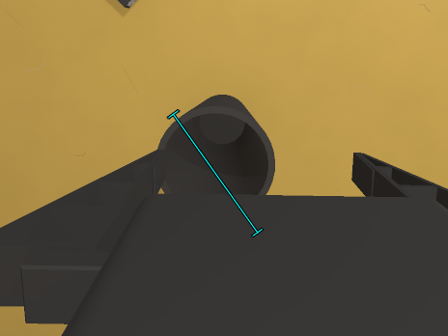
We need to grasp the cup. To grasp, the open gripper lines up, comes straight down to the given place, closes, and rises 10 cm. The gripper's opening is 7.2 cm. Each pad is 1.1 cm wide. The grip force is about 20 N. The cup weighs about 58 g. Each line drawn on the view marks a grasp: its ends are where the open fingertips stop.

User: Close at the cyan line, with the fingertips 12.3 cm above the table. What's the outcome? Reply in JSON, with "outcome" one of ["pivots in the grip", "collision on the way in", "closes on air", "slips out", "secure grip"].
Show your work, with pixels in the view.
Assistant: Open fingertips: [173, 114] and [257, 232]
Way in: clear.
Between the pads: nothing. They close 1.0 cm short of it.
Answer: {"outcome": "closes on air"}
